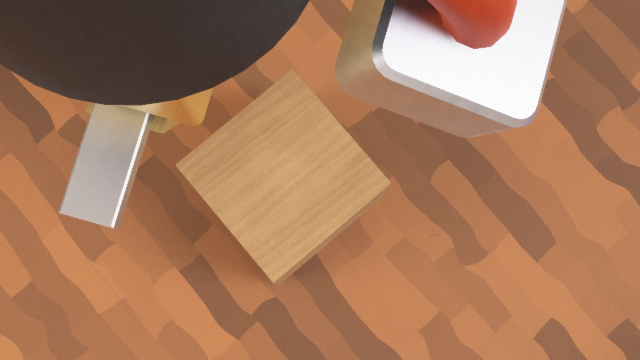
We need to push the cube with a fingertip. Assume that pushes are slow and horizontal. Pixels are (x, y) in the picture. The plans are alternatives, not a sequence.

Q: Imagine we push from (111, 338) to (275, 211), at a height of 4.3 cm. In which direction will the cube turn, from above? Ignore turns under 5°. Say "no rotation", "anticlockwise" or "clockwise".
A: anticlockwise

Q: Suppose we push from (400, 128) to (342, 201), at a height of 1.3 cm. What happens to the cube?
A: It slides, and turns clockwise by about 40° (seen from above).

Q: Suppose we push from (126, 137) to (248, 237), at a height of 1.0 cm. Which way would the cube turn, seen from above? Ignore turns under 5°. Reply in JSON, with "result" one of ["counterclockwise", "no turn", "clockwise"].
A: {"result": "counterclockwise"}

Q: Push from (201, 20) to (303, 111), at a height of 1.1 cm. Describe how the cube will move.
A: It slides, and turns clockwise by about 15° (seen from above).

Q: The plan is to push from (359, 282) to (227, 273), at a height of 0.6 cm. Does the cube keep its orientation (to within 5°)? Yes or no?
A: No

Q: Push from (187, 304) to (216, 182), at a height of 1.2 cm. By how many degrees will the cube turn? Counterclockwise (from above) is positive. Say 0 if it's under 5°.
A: -37
